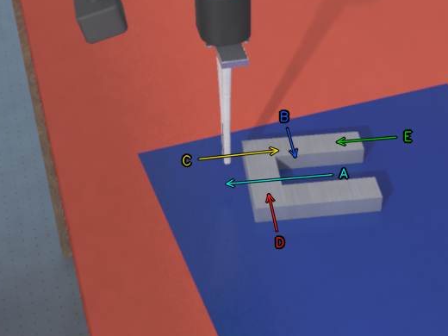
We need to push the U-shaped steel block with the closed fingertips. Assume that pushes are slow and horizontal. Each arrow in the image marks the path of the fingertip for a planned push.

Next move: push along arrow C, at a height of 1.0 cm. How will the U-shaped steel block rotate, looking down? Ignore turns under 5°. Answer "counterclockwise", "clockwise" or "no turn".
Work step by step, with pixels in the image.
The push goes from (198, 159) to (277, 150).
In the image, it goes mostly right.
The center of mass is at (301, 175).
The push's line passes above the center of mass.
Pushing right, above the center of mass, turns it clockwise.
Answer: clockwise
